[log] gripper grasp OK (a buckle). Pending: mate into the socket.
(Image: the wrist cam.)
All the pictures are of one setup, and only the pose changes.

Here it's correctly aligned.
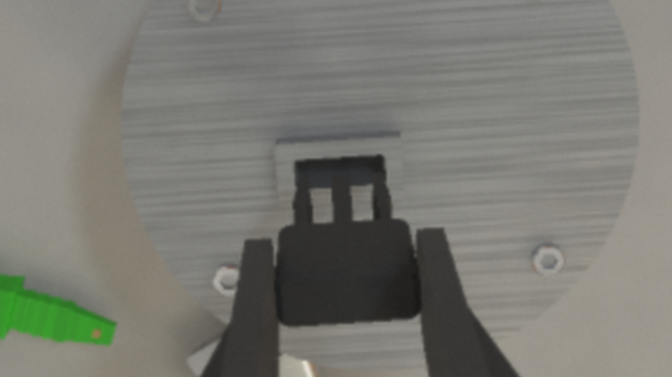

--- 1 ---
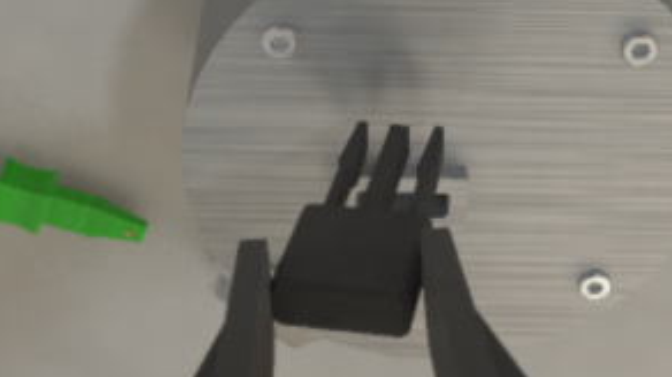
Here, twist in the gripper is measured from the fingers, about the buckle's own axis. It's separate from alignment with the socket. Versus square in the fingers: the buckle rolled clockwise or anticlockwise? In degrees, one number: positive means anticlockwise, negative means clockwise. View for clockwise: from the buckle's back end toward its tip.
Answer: -0.4
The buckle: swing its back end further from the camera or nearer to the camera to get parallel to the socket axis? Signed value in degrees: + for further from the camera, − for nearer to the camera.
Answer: 5.6
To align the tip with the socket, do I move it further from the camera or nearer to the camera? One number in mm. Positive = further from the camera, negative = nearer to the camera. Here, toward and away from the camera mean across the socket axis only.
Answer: 16.6
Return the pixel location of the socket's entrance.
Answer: [402, 204]
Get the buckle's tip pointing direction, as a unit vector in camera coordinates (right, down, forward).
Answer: [0.23, -0.49, 0.84]
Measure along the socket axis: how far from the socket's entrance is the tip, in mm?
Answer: 2.1 mm

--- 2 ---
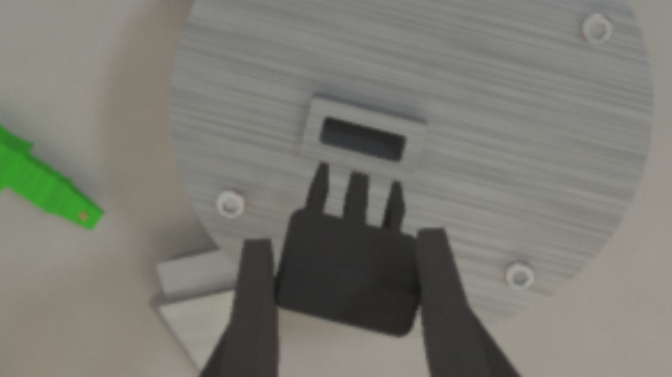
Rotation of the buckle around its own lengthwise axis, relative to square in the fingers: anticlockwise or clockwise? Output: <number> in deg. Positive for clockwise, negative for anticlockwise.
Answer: 17.5
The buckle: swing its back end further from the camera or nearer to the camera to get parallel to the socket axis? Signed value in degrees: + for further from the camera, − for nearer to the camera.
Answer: 0.0
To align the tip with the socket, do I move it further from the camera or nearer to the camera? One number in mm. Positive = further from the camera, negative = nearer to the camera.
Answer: 0.0
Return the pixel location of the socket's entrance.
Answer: [362, 139]
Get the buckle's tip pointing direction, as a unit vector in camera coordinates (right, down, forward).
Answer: [0.05, -0.28, 0.96]
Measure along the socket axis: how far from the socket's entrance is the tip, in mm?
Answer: 28.7 mm

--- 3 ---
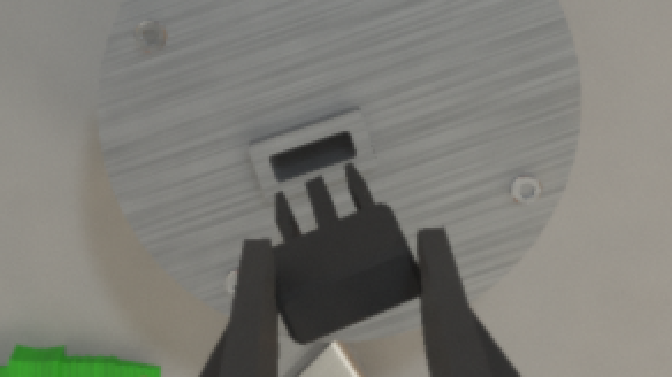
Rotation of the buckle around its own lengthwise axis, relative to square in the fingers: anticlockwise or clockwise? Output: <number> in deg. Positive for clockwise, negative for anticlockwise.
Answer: -18.3
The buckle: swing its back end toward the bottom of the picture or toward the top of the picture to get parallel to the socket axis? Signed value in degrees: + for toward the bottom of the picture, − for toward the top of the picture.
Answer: -3.2
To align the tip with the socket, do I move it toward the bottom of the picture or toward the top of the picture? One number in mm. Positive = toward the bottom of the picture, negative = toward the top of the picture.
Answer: 0.0
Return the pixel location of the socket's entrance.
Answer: [313, 156]
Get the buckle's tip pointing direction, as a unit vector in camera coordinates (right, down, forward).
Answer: [-0.10, -0.26, 0.96]
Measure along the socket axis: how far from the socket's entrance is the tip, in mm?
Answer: Unclear from nearly end-on: roughly 5 to 31 mm. A side view would settle it.

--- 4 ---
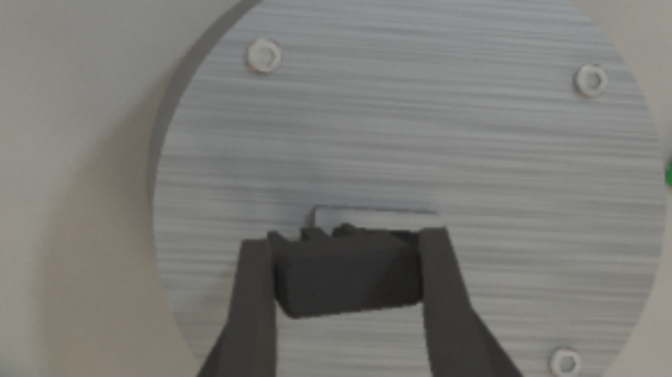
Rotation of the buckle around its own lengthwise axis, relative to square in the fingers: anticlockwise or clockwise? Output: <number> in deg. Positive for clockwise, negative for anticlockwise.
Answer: -1.3
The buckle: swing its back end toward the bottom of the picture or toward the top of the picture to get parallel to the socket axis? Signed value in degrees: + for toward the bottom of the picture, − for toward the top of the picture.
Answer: 2.7
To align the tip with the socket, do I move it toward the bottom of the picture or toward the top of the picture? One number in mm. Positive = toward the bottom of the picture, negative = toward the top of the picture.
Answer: 1.0
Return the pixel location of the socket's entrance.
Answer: [377, 244]
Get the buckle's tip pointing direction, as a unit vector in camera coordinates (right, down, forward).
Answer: [-0.14, -0.03, 0.99]
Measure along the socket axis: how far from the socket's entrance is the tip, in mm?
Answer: Unclear from nearly end-on: roughly 0 to 5 mm. A side view would settle it.
